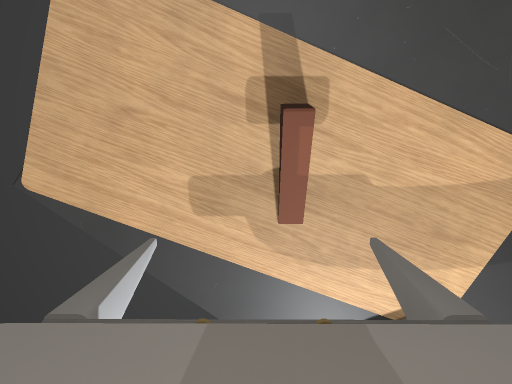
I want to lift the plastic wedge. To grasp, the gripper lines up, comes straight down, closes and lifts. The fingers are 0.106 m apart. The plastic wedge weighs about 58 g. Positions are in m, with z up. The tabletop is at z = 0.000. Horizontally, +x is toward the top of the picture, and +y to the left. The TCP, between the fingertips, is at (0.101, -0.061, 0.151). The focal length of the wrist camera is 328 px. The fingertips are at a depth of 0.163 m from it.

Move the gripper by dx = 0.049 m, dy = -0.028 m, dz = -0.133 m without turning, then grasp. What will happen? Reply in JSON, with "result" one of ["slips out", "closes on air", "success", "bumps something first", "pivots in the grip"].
{"result": "success"}
